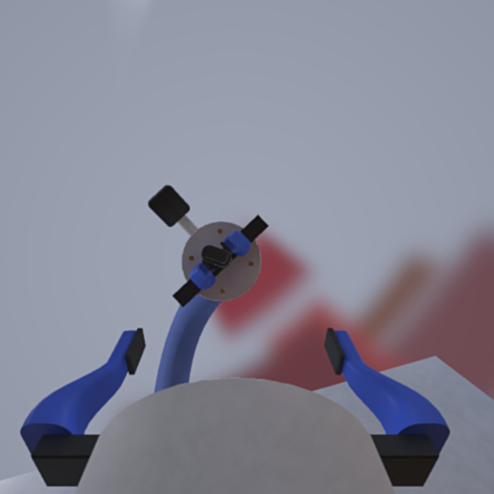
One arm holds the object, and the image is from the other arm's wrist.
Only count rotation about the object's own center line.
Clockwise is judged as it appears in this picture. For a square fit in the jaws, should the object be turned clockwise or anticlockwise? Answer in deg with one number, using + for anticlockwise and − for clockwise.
-27

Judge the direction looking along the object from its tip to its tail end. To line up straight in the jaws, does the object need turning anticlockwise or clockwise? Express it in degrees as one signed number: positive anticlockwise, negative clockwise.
-27
